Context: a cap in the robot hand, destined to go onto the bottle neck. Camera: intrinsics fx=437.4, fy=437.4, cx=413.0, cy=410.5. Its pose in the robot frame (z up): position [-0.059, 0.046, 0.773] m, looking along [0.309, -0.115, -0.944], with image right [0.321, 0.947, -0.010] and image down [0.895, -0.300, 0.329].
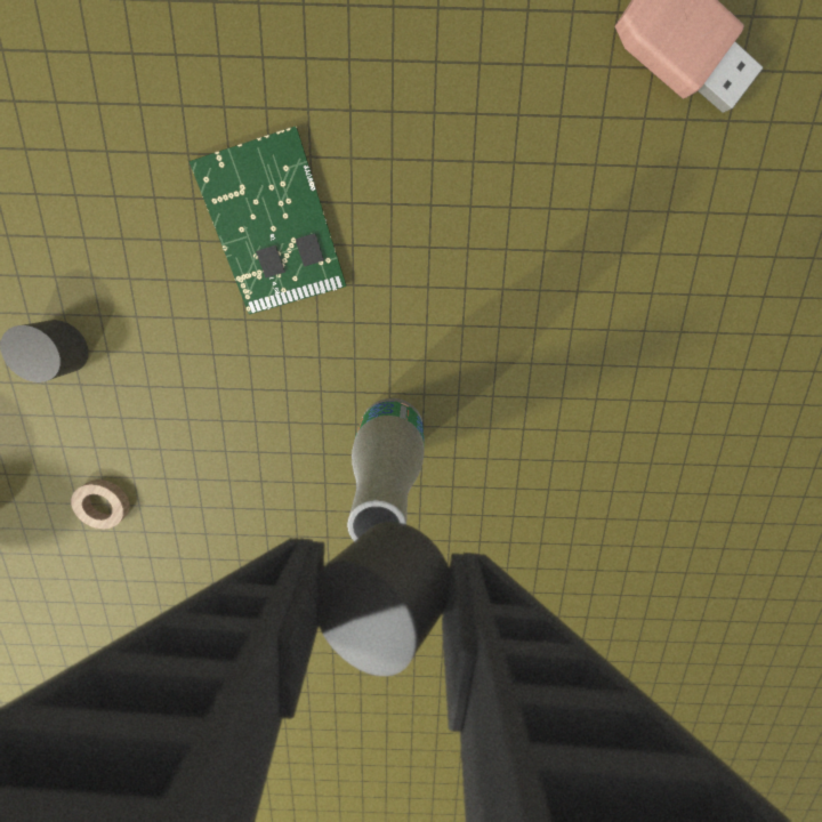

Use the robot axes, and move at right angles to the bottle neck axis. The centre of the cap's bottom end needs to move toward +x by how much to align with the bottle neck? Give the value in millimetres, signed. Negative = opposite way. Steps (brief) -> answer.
Move to the right ≈ -6.5 mm, along [0.42, 0.91, 0.00]
Move away from the viewer ≈ 9.3 mm, along [0.91, -0.42, 0.00]
x: -6.5 × 0.42 + 9.3 × 0.91 = 5.7 mm
=> +5.7
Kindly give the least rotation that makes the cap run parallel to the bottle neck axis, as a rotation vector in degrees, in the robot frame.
[-25, 13, 0]
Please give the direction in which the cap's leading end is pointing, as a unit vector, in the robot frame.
[0.21, 0.42, -0.88]
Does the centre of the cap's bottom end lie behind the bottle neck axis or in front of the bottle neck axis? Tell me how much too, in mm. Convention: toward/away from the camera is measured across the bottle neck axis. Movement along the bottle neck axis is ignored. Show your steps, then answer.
Leading end at (403, 570), bottle neck at (376, 527)
Gap along the axis ≈ 26.2 mm
Pushed straight on, it lands at (407, 496)
Its miss has a component of 33.2 px toward the viewer
Scale that way ≈ 3.58 px/mm
Offset = 33.2 / 3.58 = 9.3 mm
=> 9.3 mm in front
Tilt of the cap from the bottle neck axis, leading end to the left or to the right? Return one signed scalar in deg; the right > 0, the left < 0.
+28
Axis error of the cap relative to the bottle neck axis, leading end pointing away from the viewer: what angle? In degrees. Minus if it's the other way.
+1
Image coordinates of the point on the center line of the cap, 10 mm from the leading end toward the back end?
(373, 603)
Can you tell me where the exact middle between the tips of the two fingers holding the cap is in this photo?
(385, 581)
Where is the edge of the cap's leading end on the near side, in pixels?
(409, 524)
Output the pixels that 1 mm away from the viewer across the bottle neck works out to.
3.5
